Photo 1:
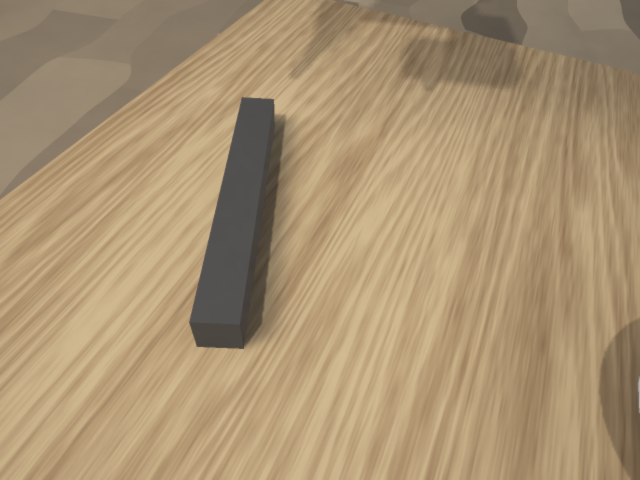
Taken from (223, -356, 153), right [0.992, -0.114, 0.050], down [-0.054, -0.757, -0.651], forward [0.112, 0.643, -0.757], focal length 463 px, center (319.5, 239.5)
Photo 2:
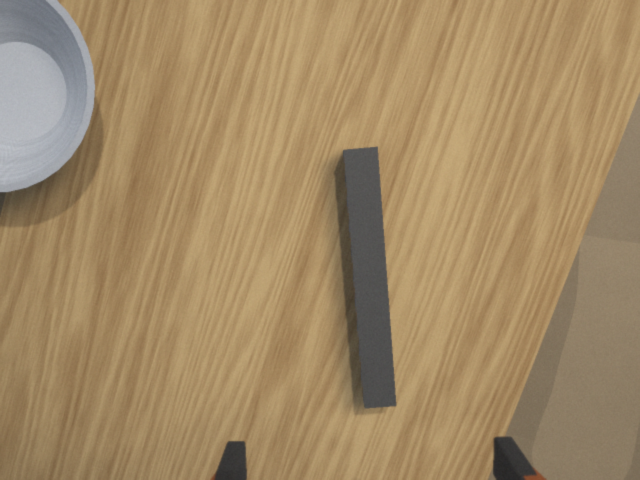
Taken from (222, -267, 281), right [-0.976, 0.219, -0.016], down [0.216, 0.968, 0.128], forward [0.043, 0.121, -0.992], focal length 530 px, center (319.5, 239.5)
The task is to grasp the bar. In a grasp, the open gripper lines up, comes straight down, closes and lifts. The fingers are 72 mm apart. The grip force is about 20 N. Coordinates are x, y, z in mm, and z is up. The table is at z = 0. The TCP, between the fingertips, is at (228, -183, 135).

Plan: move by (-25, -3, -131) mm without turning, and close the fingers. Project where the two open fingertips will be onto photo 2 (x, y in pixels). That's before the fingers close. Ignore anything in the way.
(327, 313) and (462, 310)

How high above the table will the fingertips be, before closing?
4 mm

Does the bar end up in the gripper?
Yes.

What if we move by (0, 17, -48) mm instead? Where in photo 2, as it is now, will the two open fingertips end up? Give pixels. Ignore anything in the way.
(275, 432) and (462, 429)
